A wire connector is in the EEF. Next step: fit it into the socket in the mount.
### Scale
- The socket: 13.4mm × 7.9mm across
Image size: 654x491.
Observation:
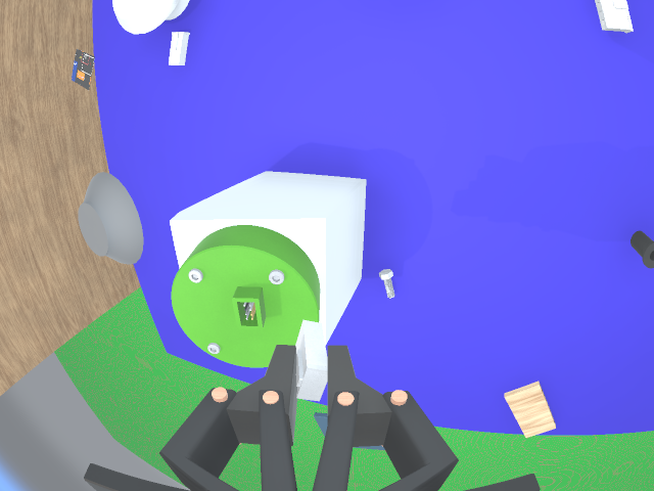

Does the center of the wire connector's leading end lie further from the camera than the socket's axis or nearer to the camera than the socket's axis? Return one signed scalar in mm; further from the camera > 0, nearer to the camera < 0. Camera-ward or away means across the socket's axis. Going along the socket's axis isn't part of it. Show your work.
Tip at (308, 334), socket at (247, 314)
Gap along the axis ≈ 12.5 mm
Pushed straight in, it lands at (309, 315)
Its miss has a component of 12.0 px nearer to the camera
Scale that way ≈ 1.78 px/mm
Offset = 12.0 / 1.78 = 6.7 mm
Answer: -6.7
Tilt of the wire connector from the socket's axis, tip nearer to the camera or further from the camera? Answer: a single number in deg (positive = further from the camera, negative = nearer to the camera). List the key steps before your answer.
Tip at (308, 334)
20 mm back along its center line: (311, 366)
If it were straight, that would be at (305, 370)
The difference has a component of 4.6 px nearer to the camera
At about 1.91 px/mm, that's 4.6 / 1.91 = 2.4 mm
Its back end leans asin(2.4 / 20) = 7° that way, so its tip points further from the camera
Answer: 7
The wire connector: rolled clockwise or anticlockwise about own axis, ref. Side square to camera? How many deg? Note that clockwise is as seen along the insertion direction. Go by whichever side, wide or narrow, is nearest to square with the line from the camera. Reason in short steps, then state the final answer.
Across its tip, its midline runs from (299, 332) to (317, 335)
Square to the camera, that would run from (298, 335) to (317, 333)
So it's rolled about 19° clockwise
Answer: Clockwise, 19°
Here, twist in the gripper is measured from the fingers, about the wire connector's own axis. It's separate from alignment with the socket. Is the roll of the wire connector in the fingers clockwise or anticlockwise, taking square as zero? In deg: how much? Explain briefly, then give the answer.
Across its tip, its midline runs from (299, 332) to (317, 335)
Square in the fingers, that would run from (298, 334) to (317, 333)
So it's rolled about 16° clockwise
Answer: Clockwise, 16°
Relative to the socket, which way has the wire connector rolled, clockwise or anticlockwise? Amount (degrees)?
Clockwise, 16°
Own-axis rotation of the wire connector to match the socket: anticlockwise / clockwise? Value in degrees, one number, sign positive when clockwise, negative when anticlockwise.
-16
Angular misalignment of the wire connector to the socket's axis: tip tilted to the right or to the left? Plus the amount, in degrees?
Left, 5°
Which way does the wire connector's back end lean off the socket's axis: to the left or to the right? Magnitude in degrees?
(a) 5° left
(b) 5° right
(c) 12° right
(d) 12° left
b
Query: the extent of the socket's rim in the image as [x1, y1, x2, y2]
[236, 301, 258, 326]
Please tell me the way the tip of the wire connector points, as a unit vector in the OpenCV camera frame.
[-0.11, -0.34, 0.93]
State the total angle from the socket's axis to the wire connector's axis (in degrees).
8°
